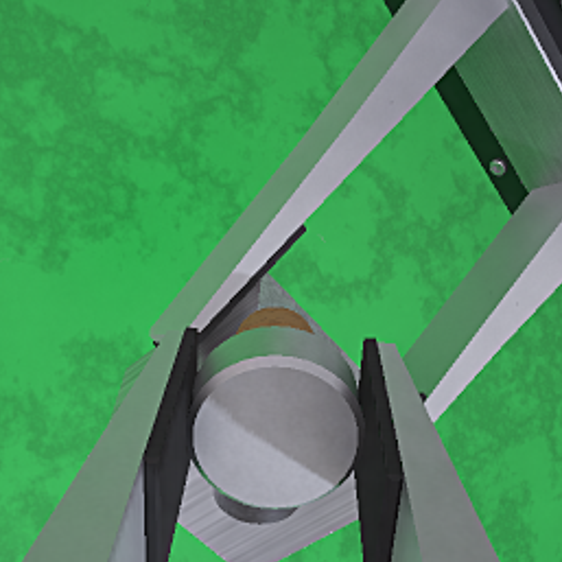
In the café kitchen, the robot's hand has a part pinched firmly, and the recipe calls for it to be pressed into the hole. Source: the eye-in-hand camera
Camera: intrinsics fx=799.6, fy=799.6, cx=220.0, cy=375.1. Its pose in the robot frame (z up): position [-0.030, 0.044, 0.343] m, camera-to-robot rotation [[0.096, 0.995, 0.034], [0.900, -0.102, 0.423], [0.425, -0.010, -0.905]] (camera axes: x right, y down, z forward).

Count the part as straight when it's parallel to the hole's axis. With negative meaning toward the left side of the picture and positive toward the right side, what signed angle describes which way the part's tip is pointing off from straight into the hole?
-2°

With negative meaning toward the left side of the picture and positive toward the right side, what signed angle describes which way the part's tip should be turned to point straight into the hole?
+2°

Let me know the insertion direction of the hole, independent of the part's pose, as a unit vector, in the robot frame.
[-0.55, 0.48, -0.68]

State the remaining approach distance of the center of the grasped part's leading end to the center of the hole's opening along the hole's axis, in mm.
2.0 mm

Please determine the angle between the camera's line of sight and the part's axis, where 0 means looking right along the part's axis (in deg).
25°

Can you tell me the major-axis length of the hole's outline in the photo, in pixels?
90 px

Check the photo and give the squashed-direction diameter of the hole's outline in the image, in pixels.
64 px

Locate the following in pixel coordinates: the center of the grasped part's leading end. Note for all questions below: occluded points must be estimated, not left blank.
(274, 343)

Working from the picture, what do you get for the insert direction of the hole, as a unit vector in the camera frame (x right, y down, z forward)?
[0.09, -0.59, 0.80]

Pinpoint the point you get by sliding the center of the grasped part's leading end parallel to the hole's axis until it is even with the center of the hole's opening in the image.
(275, 336)

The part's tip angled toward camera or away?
away

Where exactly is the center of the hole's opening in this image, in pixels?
(257, 492)

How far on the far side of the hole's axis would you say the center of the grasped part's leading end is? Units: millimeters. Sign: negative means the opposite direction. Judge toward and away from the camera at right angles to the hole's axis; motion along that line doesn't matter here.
-35.0

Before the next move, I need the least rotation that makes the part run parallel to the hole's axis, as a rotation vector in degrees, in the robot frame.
[3, 8, 4]

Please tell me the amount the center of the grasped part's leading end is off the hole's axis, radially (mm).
35.0 mm
